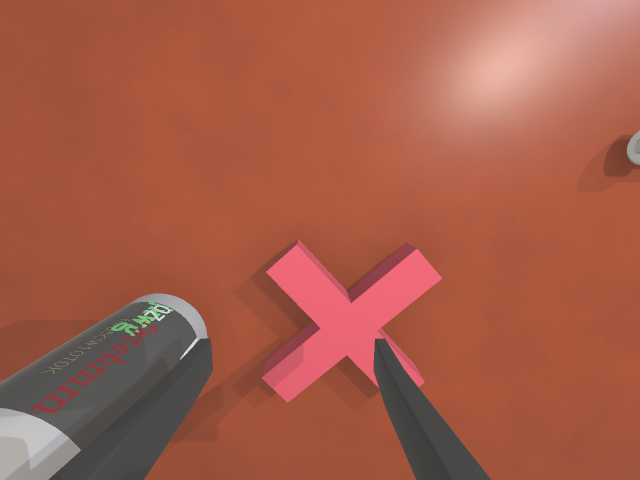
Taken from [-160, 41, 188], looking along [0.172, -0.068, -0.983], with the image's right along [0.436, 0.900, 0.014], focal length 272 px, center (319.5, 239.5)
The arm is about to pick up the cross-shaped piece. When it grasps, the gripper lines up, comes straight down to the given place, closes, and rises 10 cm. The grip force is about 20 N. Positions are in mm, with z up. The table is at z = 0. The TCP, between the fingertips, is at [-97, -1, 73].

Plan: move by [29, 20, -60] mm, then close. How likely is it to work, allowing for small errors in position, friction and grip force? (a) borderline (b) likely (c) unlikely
b

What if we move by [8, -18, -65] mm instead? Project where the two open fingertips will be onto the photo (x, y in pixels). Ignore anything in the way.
[230, 319] and [336, 320]

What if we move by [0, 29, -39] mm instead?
[279, 296] and [404, 296]
